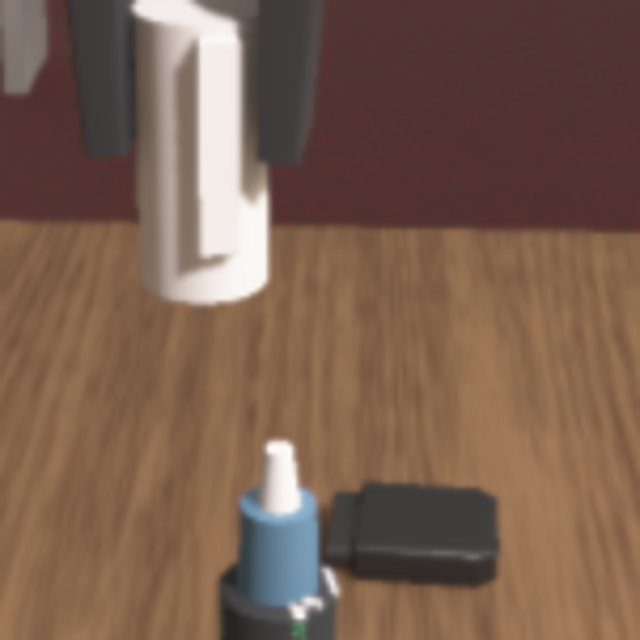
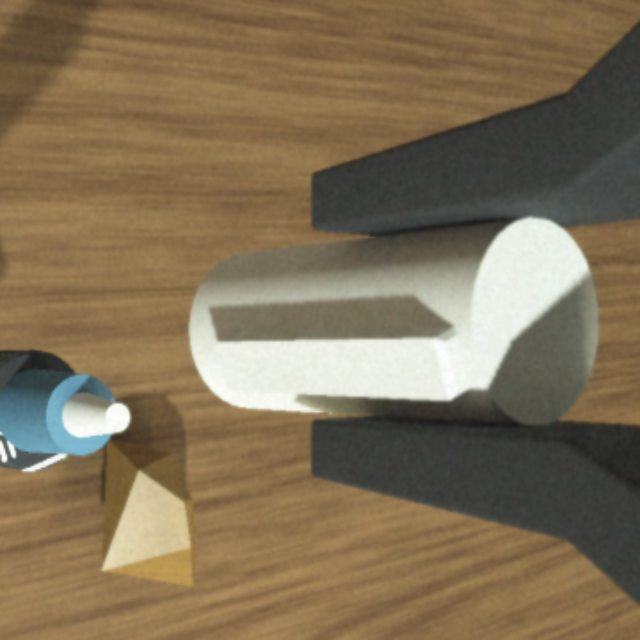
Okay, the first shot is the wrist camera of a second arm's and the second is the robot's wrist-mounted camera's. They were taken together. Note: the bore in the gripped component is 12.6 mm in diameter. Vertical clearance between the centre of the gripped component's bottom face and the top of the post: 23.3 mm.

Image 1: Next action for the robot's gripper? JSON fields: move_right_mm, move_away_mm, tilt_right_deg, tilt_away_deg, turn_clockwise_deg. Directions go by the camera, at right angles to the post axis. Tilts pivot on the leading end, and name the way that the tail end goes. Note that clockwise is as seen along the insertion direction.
{"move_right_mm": 9.8, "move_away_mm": -3.3, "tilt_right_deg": 0, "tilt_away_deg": 0, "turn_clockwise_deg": 0}
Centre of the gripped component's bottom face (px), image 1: [203, 278]
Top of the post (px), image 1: [278, 448]
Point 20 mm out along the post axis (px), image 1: [280, 311]
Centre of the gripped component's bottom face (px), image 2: [250, 330]
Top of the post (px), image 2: [117, 417]
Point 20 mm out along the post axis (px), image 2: [217, 426]
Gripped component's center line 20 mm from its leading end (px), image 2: [390, 326]
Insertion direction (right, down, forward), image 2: [-0.62, 0.00, 0.79]
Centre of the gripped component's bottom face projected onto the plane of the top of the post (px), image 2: [131, 334]
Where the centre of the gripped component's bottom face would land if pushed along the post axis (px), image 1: [205, 436]

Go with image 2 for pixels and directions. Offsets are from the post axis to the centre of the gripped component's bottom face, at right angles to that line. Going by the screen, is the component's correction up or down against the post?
The correction is down on the screen.

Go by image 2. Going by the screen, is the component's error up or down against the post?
The error is up on the screen.
